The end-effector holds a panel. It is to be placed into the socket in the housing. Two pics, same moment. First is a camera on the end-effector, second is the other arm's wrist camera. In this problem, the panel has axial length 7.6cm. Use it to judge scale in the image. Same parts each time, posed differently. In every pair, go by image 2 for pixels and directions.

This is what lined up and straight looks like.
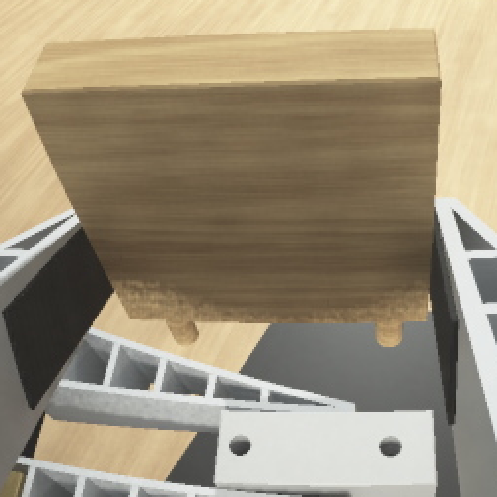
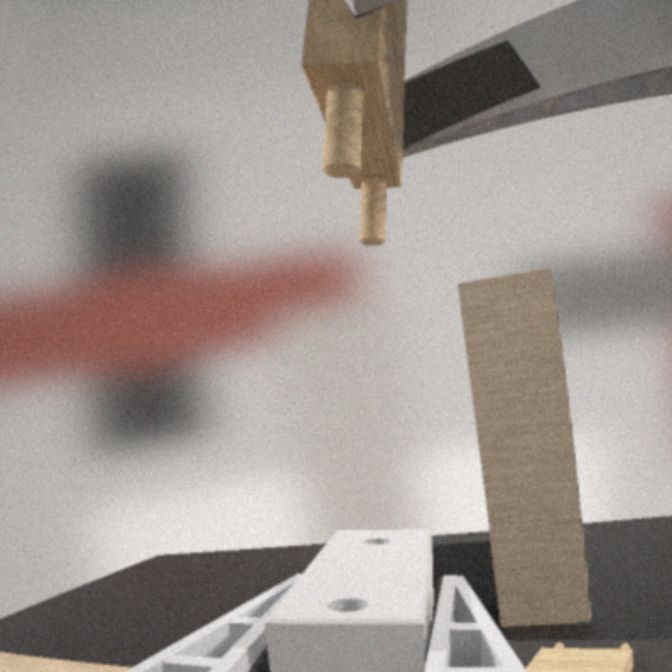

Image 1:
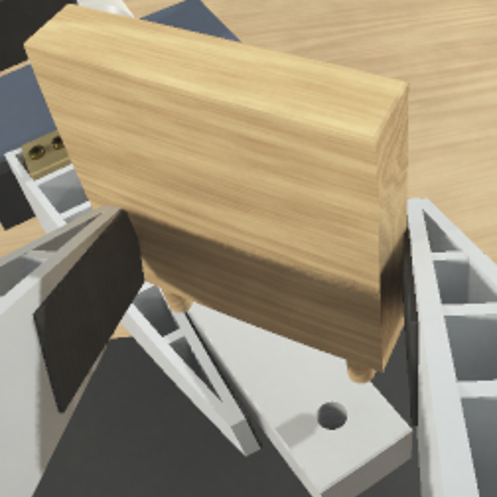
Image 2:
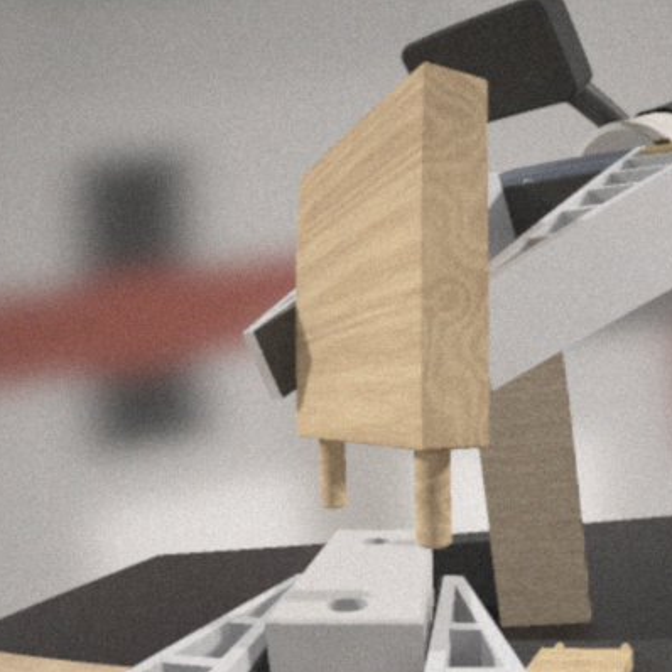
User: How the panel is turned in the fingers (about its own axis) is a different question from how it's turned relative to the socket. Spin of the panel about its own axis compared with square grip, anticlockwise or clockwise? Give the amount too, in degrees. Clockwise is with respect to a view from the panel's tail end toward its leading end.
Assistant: 23 deg clockwise

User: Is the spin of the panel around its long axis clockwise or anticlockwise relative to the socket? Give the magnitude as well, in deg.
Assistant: 31 deg anticlockwise

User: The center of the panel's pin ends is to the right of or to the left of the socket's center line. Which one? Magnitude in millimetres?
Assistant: 3 mm right

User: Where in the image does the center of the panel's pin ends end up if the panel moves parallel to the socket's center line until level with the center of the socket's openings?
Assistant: (377, 564)

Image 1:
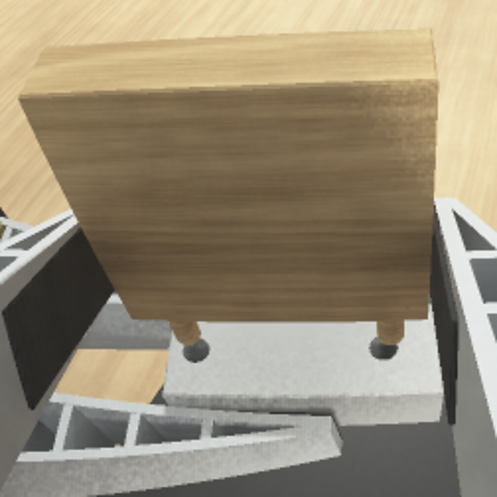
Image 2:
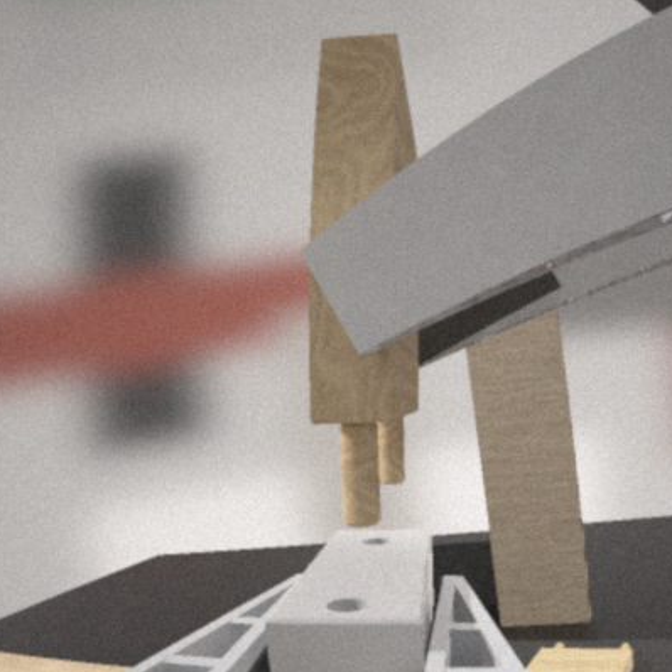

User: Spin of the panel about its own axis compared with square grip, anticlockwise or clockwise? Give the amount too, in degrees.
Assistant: 0 deg

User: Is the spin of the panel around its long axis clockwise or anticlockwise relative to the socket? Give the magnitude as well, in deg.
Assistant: 1 deg clockwise

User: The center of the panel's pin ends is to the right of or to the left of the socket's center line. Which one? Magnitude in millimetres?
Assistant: 3 mm right

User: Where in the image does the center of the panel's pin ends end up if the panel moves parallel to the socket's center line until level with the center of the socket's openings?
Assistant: (382, 565)

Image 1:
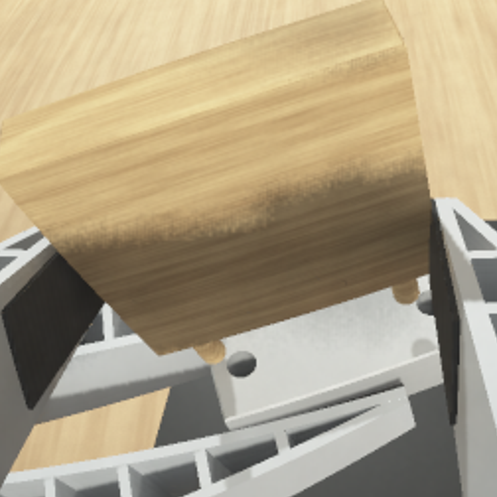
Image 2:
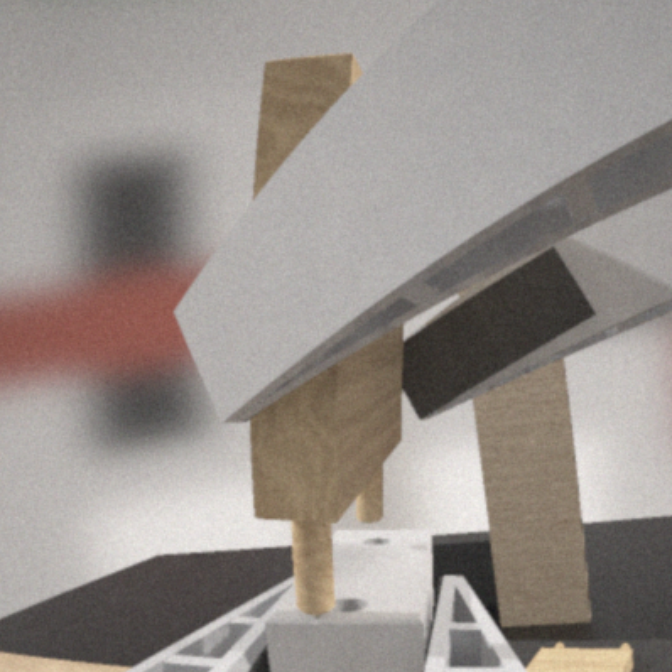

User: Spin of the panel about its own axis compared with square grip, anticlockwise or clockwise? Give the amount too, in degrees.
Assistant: 15 deg anticlockwise

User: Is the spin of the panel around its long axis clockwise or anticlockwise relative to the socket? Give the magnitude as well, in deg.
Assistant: 4 deg clockwise

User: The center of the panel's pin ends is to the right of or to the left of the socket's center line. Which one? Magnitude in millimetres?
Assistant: 3 mm left

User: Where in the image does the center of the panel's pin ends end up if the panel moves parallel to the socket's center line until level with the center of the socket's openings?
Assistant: (348, 575)

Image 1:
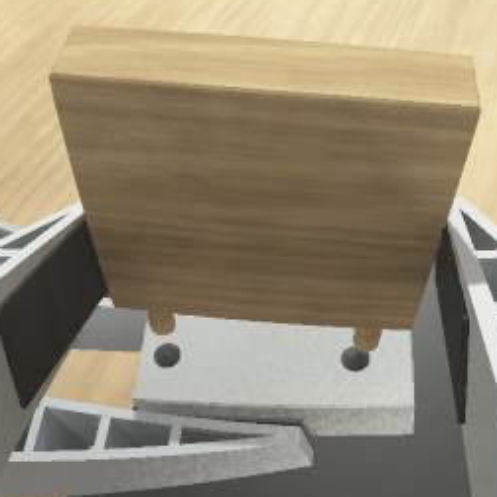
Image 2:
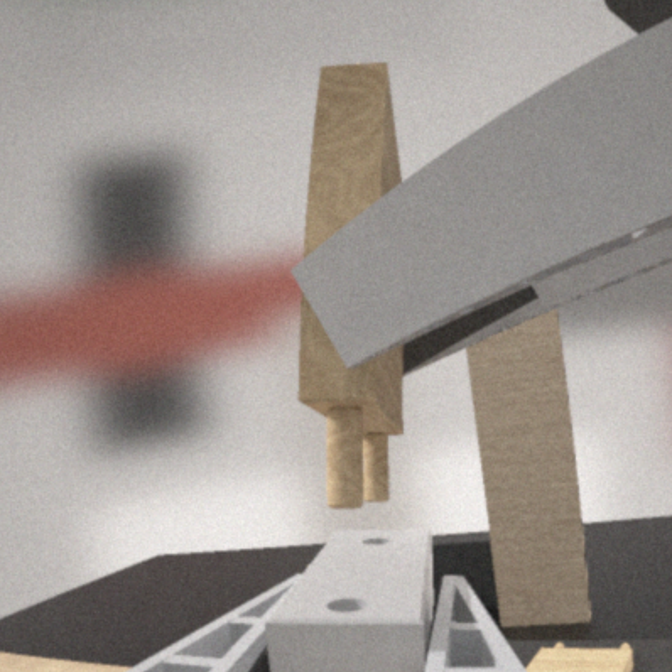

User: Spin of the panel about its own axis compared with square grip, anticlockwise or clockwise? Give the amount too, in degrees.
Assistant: 0 deg

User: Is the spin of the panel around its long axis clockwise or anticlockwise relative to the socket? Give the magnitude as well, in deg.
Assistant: 0 deg

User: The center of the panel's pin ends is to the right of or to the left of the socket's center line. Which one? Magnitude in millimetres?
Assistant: 0 mm

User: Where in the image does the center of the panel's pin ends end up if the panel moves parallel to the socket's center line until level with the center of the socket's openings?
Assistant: (366, 563)

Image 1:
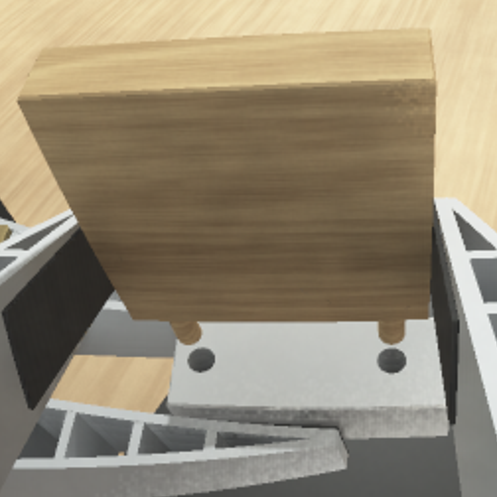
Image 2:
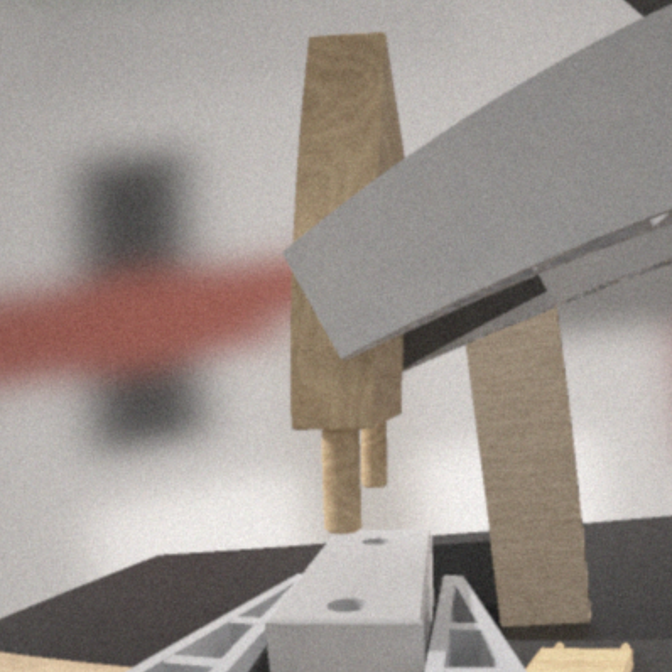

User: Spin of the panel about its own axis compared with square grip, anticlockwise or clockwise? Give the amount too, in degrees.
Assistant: 0 deg

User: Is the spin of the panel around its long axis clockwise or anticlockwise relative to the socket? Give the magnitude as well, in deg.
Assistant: 0 deg

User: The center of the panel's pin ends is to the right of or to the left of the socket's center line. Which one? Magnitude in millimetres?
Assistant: 0 mm

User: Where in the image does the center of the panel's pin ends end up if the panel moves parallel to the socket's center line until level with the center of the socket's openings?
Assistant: (364, 567)
